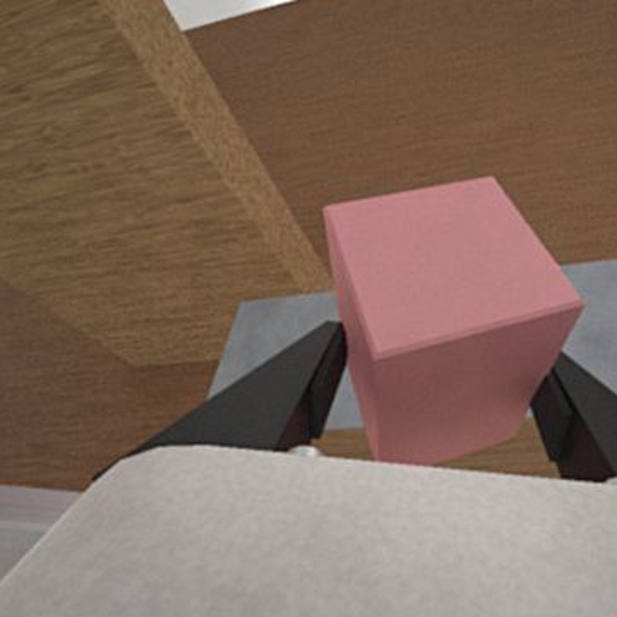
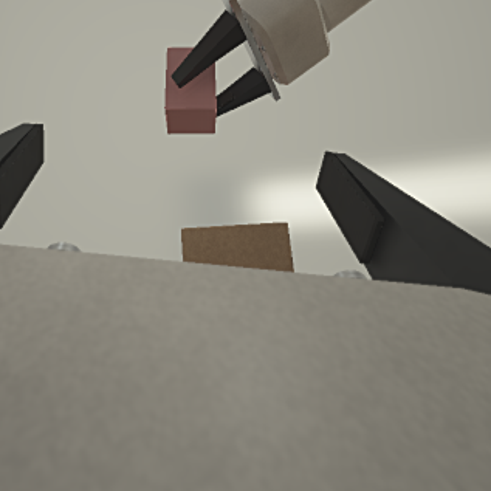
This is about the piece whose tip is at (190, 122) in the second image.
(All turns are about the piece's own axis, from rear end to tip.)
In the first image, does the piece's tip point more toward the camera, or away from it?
away
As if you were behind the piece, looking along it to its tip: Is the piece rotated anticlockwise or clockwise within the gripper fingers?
anticlockwise
